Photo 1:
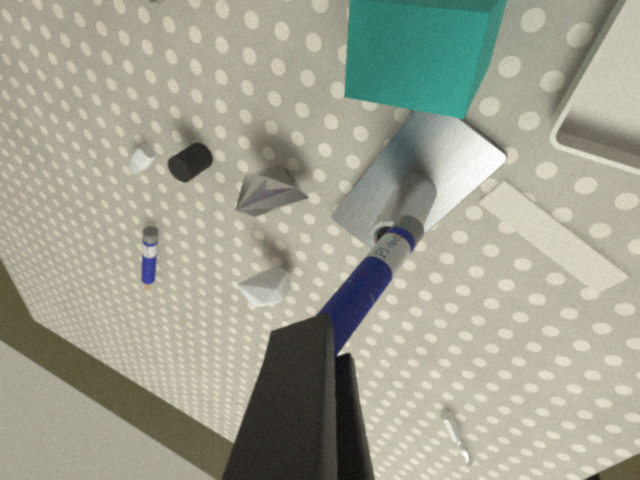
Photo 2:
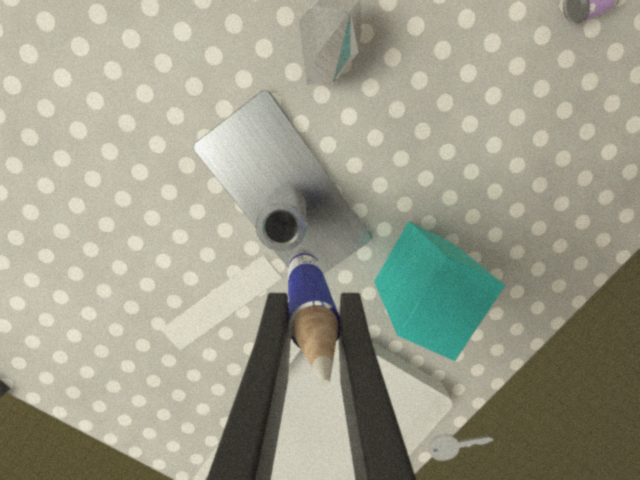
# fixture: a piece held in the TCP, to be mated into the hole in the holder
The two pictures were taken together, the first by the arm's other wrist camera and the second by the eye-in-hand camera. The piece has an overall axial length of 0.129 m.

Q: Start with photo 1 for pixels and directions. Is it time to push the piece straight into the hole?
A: Not yet. Swing the piece's rear end 8° right and 3° closer to the camera, pivoting on its leading end. Shift the piece 6 mm left and 21 mm farther from the camera. Then slide it straight in.
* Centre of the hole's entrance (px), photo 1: [390, 240]
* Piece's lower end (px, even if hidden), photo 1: [410, 227]
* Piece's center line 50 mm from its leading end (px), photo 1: [364, 286]
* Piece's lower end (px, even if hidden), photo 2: [303, 263]
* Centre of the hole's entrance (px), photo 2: [281, 227]
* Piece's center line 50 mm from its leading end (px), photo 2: [307, 288]
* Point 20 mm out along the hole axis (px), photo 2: [278, 237]
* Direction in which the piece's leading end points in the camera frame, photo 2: [-0.08, -0.14, 0.99]
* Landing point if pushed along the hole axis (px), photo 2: [303, 259]
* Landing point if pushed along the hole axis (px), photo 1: [414, 219]

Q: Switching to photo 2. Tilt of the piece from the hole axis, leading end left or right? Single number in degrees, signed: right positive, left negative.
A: -2

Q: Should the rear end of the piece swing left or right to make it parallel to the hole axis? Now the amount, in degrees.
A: Left, 2°

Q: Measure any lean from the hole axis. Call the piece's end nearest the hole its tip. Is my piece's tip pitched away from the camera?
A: Yes.

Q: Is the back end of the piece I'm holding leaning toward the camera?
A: Yes.
